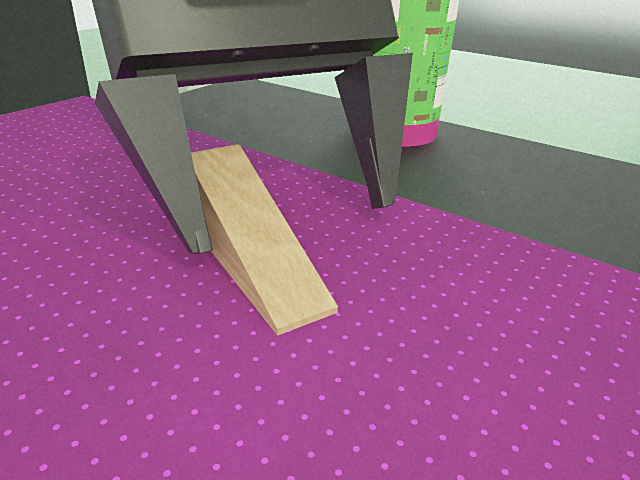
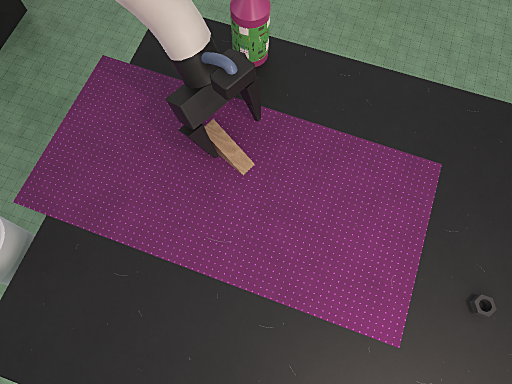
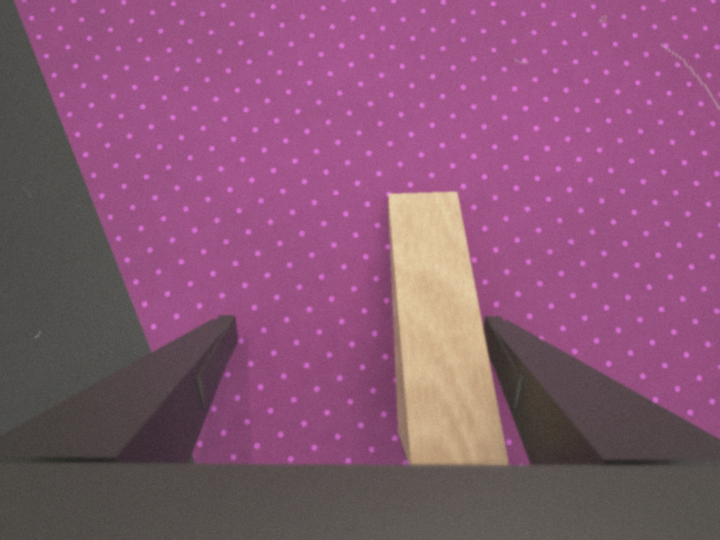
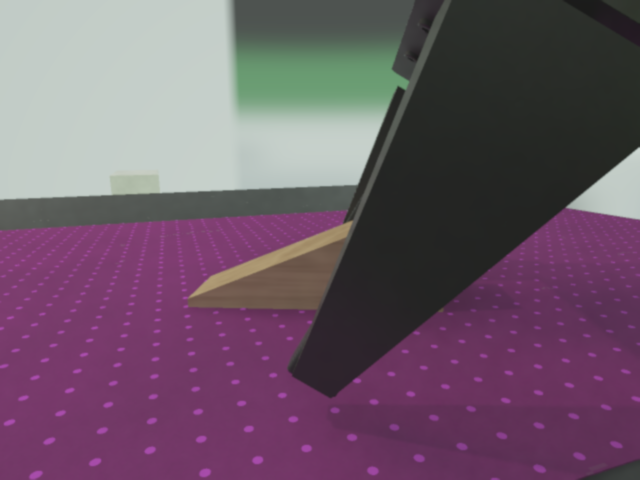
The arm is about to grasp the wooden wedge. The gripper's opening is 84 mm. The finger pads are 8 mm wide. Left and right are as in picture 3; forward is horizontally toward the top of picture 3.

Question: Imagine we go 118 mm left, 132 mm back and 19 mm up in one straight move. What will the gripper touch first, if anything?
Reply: The wooden wedge
